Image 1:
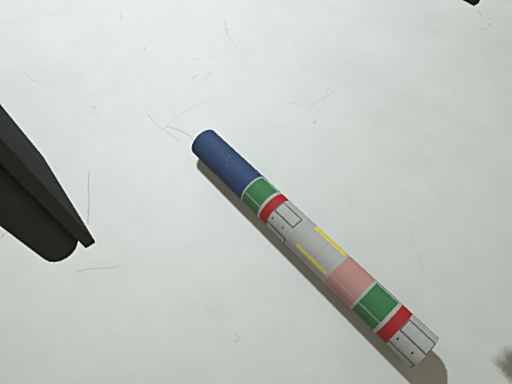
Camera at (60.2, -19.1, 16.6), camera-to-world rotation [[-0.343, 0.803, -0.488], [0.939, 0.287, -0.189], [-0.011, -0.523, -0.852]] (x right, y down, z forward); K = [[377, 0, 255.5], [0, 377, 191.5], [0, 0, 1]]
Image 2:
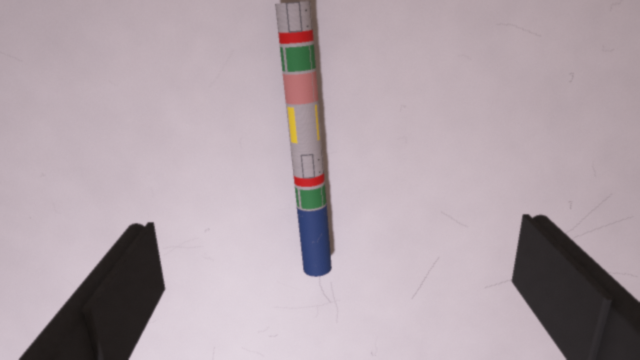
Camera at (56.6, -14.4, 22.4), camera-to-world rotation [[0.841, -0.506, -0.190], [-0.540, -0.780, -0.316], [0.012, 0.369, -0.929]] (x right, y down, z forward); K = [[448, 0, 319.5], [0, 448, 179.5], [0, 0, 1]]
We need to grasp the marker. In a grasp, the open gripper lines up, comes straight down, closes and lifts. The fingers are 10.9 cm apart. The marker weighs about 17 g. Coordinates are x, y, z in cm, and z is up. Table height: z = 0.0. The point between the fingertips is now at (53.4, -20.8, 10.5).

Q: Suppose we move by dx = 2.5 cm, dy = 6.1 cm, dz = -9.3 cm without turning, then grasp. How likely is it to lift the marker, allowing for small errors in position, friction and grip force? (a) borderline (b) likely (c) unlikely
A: a
